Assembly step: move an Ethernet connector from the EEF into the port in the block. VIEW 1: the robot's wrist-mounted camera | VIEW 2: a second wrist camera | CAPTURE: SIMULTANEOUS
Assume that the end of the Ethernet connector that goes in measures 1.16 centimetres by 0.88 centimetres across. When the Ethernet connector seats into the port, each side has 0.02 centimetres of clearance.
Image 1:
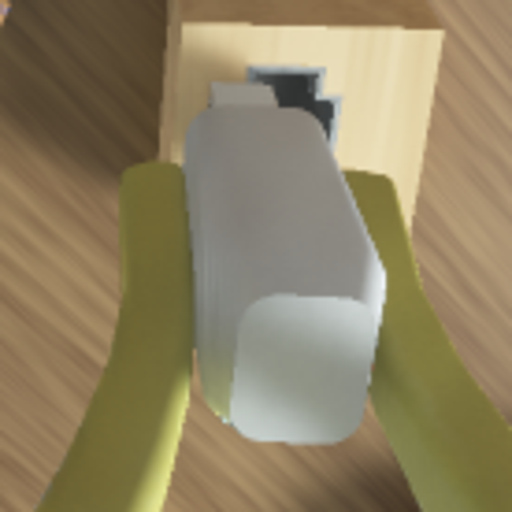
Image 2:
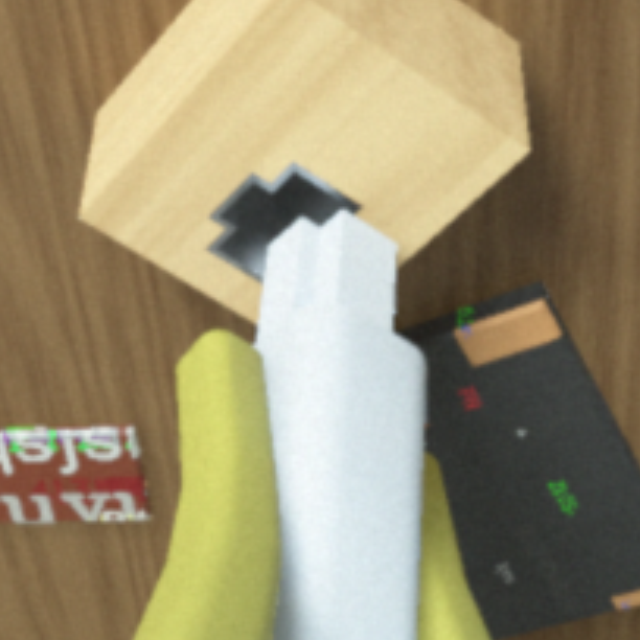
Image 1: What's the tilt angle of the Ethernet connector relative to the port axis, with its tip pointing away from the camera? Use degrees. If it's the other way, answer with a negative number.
4

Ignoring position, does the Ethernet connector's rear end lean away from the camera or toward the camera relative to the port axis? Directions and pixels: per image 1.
toward

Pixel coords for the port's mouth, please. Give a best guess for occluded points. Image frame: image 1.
[280, 122]

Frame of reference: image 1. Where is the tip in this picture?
[234, 132]

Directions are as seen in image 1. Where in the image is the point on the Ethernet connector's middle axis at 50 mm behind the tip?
[296, 349]

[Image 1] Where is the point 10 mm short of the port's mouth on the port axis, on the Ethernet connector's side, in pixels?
[292, 162]

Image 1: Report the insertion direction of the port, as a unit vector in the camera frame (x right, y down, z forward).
[0.03, -0.51, 0.86]

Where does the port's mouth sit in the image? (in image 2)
[283, 228]

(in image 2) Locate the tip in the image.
[329, 258]

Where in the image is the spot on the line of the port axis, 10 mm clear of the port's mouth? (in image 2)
[279, 296]

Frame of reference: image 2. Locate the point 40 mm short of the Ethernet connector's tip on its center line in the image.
[300, 594]

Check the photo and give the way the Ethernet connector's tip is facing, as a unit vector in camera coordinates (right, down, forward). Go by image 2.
[0.16, -0.78, 0.60]

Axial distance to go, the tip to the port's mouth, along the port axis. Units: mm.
1.3 mm

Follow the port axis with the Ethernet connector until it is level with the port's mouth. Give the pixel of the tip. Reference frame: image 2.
[329, 249]

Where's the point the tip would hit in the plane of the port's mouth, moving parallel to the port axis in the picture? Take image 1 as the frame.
[233, 127]

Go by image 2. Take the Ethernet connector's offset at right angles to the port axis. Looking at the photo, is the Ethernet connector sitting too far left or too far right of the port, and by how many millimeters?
Too far right, 4.5 mm

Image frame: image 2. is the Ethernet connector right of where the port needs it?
yes
